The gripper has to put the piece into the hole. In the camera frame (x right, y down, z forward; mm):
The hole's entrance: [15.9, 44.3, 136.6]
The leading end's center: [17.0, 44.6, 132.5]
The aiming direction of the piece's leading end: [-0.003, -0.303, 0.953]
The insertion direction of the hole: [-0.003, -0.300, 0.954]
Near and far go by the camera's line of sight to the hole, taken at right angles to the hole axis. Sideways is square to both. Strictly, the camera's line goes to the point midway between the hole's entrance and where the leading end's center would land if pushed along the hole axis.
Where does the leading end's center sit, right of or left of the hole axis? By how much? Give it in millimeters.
1.3 mm right
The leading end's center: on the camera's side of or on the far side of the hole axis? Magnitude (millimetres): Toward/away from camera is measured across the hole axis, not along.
0.7 mm to the camera's side
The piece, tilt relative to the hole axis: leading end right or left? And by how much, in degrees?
0 deg
